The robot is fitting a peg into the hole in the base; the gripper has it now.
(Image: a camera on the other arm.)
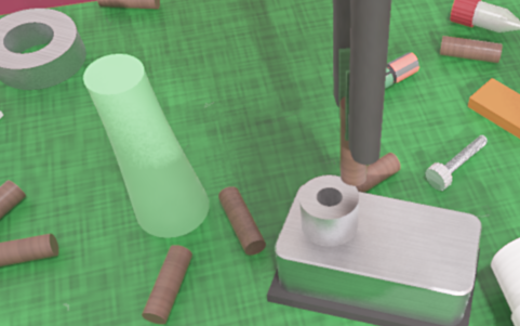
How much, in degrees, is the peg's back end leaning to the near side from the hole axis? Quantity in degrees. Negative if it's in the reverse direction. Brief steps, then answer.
If it were straight, the peg would be seen about 45° from end-on
It's seen about 47° from end-on
Its back end leans 47 - 45 = 2° to the far side, so its leading end points to the near side
Answer: -2
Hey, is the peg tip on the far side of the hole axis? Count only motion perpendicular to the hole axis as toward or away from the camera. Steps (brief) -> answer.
Leading end at (353, 176), hole at (329, 196)
Gap along the axis ≈ 7.6 mm
Pushed straight in, it lands at (352, 191)
Its miss has a component of 5.7 px to the far side
Scale that way ≈ 1.96 px/mm
Offset = 5.7 / 1.96 = 2.9 mm
Answer: yes
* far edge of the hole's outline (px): (329, 187)
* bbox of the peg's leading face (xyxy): [340, 167, 366, 185]
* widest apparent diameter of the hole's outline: 26 px
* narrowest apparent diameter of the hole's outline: 19 px
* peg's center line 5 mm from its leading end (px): (353, 166)
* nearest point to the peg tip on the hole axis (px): (329, 182)
